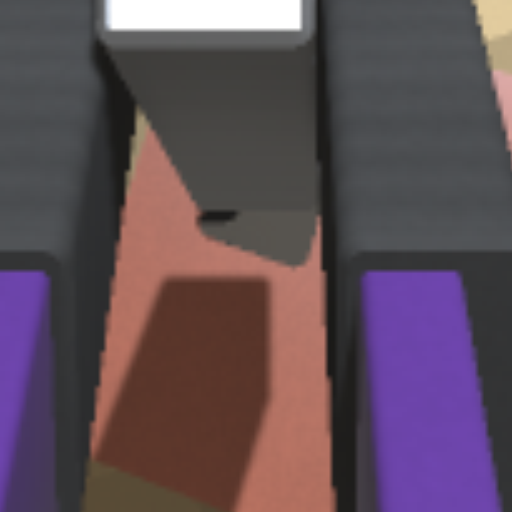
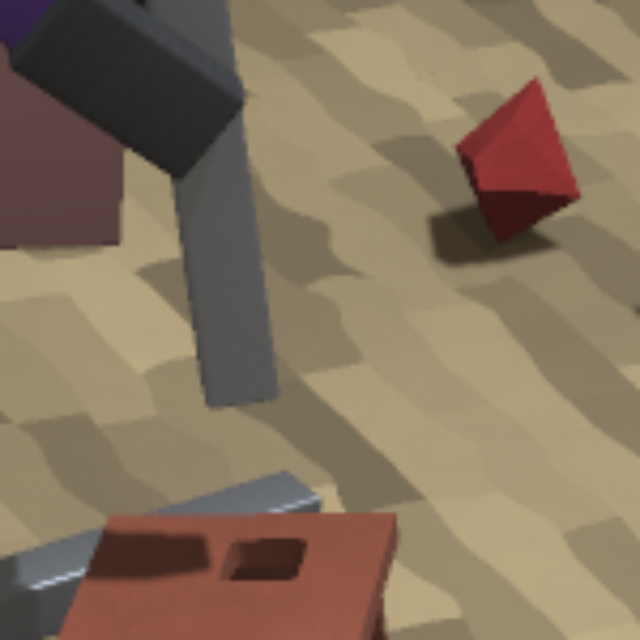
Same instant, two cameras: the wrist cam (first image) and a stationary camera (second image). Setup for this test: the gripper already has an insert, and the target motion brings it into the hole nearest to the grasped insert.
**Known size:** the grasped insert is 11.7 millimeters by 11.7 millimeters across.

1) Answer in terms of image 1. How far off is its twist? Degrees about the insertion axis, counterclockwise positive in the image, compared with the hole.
+17
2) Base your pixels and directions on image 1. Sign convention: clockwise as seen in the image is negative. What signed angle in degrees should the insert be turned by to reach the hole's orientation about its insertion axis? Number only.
-17
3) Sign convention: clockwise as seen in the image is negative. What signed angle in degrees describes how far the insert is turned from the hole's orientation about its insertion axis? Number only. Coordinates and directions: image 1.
17
